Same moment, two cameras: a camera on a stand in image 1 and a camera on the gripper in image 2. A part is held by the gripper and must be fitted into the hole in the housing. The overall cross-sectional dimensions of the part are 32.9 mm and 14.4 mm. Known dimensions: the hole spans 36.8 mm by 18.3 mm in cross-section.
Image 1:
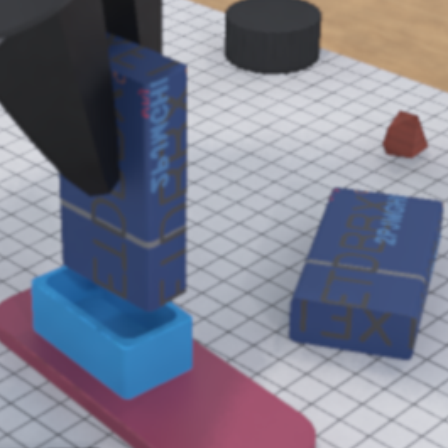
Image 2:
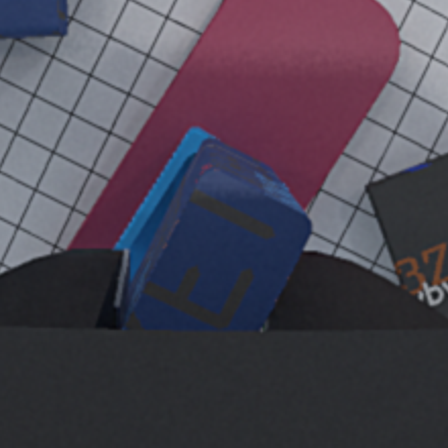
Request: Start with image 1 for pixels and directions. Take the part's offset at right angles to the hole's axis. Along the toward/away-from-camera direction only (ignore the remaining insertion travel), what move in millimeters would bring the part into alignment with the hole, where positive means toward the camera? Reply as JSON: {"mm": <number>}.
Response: {"mm": -4.5}
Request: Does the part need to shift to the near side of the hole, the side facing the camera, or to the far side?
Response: far
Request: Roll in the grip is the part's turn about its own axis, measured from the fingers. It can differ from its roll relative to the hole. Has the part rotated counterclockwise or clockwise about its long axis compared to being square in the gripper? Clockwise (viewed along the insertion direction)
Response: clockwise
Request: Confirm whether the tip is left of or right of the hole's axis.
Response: right
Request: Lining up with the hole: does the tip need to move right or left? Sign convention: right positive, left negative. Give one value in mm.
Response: -3.5
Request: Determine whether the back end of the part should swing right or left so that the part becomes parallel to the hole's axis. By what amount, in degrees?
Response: 0°
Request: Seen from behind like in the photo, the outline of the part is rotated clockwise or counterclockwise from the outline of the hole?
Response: counterclockwise
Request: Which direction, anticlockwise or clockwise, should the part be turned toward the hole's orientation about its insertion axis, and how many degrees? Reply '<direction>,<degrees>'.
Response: clockwise,6
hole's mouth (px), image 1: (110, 297)
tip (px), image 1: (123, 276)
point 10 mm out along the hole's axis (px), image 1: (109, 265)
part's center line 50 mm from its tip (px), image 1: (120, 101)
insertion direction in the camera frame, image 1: [0.05, 0.88, 0.48]
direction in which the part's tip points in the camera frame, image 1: [0.05, 0.88, 0.48]
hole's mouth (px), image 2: (184, 250)
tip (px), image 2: (200, 233)
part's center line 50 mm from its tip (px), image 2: (198, 294)
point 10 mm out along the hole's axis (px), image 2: (183, 260)
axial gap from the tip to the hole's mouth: 9.4 mm
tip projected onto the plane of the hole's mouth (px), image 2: (200, 225)
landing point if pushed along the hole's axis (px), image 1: (123, 307)
